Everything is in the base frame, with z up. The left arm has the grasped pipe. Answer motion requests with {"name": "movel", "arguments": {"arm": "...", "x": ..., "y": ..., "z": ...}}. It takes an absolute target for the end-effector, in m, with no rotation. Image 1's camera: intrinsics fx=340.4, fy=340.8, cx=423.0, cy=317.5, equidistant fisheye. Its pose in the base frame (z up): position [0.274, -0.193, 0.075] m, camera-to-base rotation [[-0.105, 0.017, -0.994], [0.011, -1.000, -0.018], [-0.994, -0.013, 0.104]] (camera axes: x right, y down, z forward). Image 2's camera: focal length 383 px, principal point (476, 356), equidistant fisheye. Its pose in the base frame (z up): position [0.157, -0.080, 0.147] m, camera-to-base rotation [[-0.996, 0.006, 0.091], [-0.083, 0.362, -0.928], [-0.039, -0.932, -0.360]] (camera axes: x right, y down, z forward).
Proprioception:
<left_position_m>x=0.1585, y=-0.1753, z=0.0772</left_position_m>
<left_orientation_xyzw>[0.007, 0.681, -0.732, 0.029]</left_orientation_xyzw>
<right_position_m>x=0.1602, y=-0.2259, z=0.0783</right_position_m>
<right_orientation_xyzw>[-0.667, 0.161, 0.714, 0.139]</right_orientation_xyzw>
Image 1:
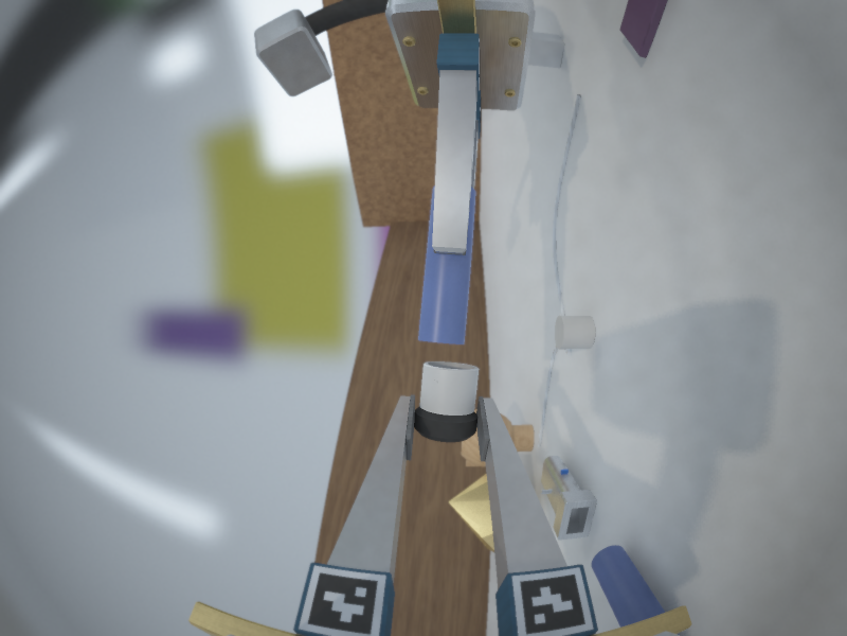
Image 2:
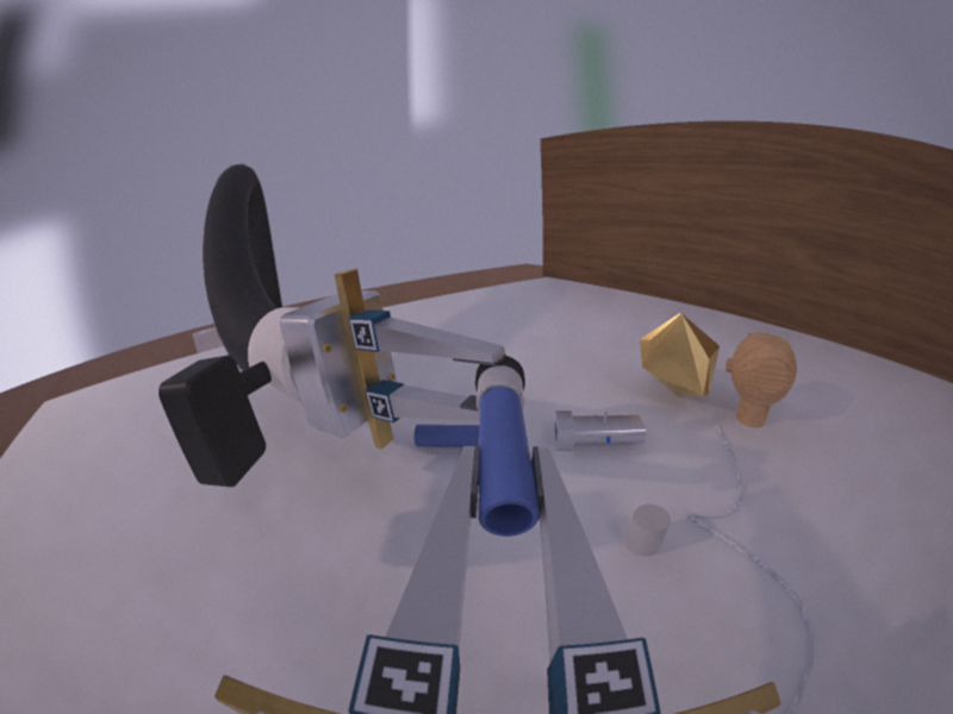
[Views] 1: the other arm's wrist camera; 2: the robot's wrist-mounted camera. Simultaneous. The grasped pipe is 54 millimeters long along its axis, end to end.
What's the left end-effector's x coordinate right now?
0.1585
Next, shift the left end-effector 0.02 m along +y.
{"name": "movel", "arguments": {"arm": "left", "x": 0.1585, "y": -0.1553, "z": 0.0772}}
